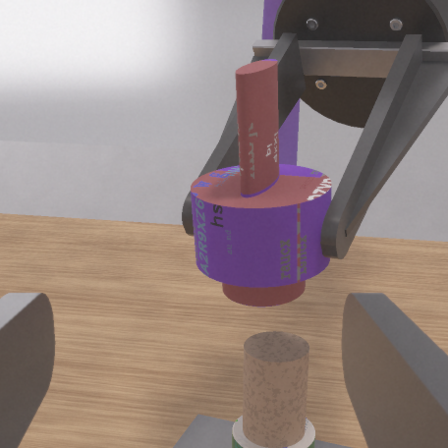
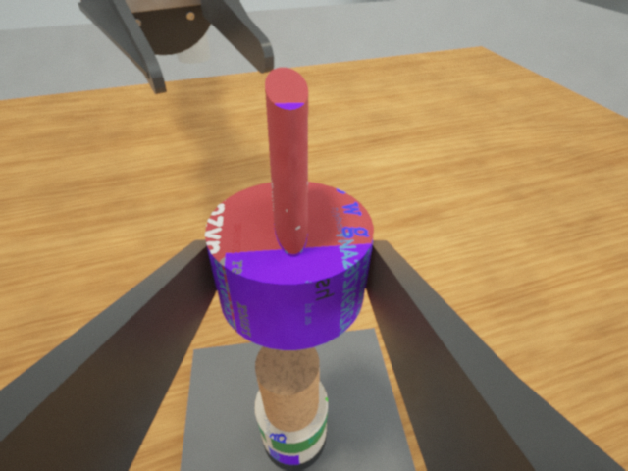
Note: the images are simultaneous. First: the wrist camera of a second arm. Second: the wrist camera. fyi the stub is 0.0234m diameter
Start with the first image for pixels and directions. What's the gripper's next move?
Tilt the held attachment's top 3 degrees right and 4 degrees to the far side, pivoting on its lower end. Shift the held attachment 5.0 mm right and 4.0 mm to the far side. Then guide it straight on.
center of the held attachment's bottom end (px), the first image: (263, 287)
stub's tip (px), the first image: (276, 346)
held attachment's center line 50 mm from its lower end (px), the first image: (259, 140)
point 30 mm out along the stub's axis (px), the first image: (279, 267)
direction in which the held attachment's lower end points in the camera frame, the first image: [0.04, 0.89, 0.44]
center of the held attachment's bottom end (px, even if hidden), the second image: (293, 311)
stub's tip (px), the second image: (287, 363)
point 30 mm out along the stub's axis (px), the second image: (282, 315)
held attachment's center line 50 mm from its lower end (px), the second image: (289, 178)
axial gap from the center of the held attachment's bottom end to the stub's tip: 24.2 mm
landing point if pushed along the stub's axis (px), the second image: (295, 348)
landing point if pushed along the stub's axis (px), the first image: (262, 351)
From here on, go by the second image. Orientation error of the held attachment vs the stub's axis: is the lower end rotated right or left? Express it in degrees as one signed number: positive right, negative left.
-1
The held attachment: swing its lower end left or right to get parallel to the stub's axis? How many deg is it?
right, 1 degree
